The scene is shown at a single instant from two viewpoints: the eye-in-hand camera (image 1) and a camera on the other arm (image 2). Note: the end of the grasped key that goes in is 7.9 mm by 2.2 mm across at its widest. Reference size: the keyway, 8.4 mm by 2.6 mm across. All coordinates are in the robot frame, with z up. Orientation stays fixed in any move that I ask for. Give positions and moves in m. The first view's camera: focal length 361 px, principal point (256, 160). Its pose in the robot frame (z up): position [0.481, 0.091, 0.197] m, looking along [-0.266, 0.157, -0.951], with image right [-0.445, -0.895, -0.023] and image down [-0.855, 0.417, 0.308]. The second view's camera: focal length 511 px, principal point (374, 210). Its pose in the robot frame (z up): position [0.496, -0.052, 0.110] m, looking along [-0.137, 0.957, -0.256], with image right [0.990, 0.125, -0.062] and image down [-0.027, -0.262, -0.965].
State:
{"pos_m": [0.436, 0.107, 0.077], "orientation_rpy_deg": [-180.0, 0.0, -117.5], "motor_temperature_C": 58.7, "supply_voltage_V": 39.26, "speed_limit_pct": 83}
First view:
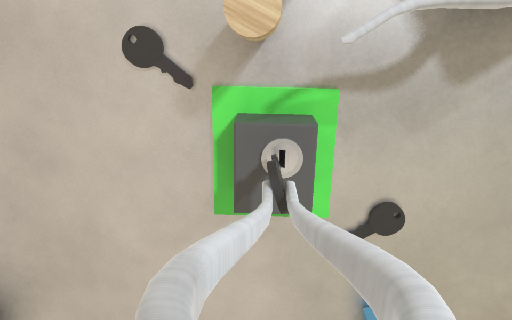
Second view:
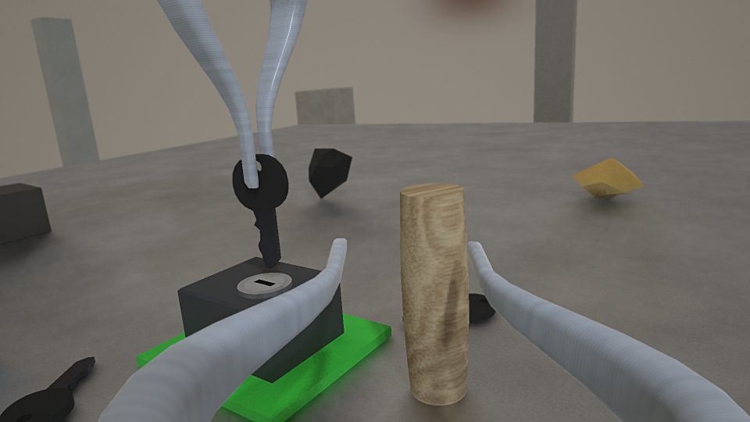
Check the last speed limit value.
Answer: 83%
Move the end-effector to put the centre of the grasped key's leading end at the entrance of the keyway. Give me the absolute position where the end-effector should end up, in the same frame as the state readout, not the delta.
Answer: [0.434, 0.105, 0.072]
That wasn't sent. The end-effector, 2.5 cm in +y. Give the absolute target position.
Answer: [0.436, 0.132, 0.077]
